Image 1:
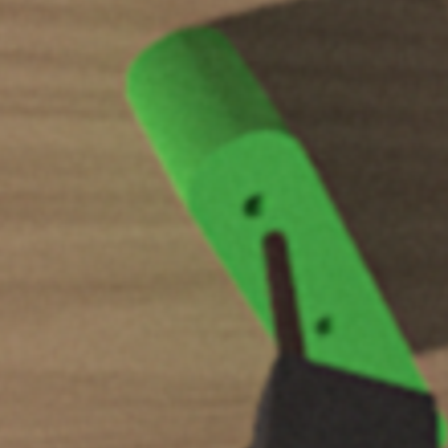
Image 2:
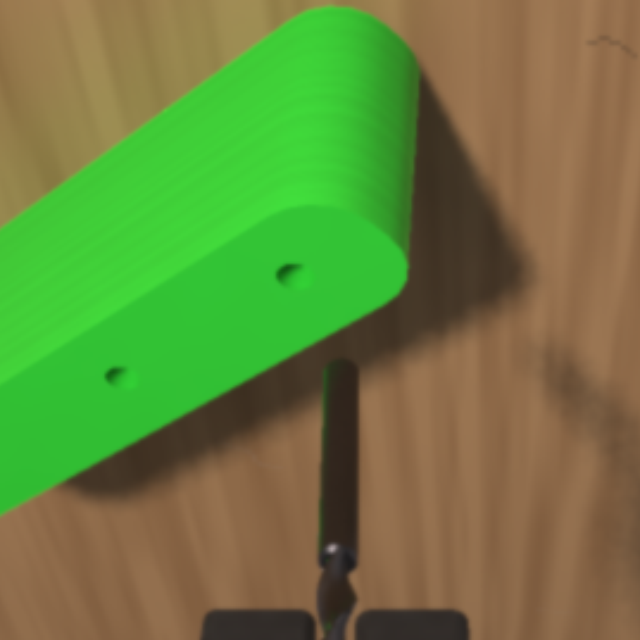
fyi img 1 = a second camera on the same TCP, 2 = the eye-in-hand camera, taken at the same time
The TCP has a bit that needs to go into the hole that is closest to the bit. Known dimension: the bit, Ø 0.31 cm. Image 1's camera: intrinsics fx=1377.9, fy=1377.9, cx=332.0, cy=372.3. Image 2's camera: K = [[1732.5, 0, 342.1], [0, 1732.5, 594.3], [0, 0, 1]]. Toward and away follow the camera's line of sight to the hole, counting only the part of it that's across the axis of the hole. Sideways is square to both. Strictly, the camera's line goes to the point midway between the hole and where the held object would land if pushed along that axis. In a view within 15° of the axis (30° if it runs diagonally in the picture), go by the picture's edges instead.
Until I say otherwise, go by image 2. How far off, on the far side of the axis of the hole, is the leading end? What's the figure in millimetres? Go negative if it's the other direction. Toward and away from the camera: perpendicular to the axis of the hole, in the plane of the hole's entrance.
-5.8

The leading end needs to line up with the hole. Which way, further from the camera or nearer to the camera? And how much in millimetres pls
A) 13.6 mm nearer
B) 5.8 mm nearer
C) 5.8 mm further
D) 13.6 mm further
C

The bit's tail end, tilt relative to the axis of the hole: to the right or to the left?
Right

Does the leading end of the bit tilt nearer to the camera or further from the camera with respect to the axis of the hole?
Further

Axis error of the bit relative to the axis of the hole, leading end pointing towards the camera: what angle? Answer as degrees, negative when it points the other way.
-18.2
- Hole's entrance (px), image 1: (256, 205)
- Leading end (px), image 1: (273, 239)
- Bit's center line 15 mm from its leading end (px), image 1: (285, 313)
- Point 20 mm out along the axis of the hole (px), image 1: (317, 307)
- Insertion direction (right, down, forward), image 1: [-0.38, -0.65, 0.66]
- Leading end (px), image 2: (341, 371)
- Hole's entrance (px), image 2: (295, 276)
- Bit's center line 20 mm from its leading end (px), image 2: (338, 518)
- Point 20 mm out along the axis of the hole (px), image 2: (277, 452)
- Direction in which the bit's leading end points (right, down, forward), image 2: [0.01, -0.67, 0.75]
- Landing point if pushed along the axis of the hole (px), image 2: (352, 239)
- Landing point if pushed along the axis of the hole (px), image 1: (229, 165)
